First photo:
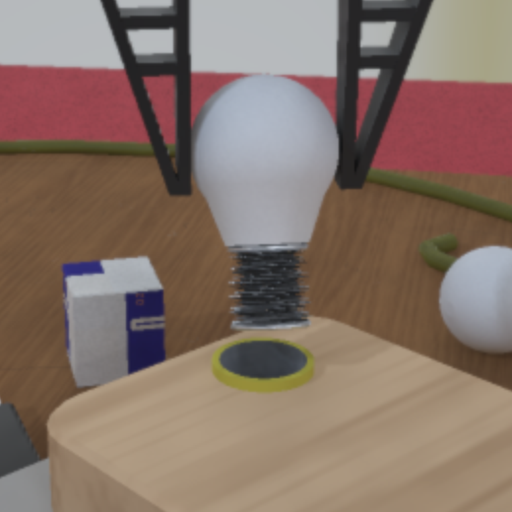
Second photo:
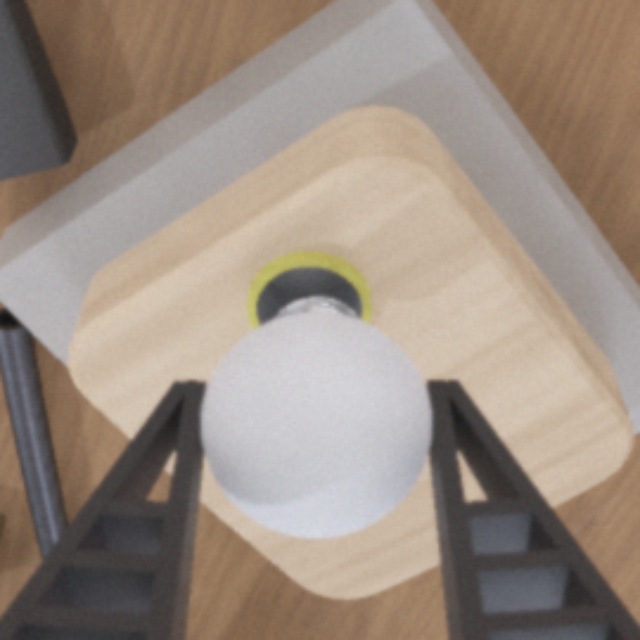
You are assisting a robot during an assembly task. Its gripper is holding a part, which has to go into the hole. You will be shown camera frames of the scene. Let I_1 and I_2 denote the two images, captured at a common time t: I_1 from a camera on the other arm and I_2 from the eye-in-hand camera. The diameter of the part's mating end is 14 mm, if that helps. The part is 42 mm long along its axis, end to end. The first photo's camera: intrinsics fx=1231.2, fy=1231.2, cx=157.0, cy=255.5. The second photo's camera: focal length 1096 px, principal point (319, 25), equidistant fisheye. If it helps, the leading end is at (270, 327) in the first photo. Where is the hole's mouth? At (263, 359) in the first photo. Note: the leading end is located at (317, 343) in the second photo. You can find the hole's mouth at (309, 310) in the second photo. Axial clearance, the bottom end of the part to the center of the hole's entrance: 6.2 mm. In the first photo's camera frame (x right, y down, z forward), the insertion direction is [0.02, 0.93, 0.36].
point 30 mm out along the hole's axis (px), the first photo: (264, 190)
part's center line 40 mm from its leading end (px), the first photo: (260, 88)
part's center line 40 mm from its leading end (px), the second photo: (316, 462)
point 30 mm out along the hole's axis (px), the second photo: (308, 459)
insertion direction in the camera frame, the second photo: [0.00, -0.36, 0.93]
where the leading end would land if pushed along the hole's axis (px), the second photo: (317, 316)
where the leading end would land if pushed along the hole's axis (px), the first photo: (270, 361)
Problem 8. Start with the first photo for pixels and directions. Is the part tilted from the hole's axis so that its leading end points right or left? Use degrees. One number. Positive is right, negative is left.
3
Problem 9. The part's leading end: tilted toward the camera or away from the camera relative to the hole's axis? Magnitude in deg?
toward, 20°
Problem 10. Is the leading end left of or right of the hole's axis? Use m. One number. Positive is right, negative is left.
0.0013
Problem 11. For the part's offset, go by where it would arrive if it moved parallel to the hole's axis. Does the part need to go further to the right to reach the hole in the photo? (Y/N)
N
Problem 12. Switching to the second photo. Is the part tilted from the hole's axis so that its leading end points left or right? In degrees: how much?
0°
